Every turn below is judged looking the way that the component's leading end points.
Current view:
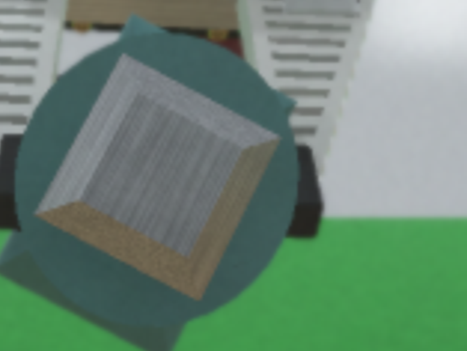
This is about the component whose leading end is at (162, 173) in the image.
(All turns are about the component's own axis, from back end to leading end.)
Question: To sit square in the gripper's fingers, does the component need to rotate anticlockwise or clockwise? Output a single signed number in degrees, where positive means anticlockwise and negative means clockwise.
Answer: -26
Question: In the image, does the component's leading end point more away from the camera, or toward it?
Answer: toward
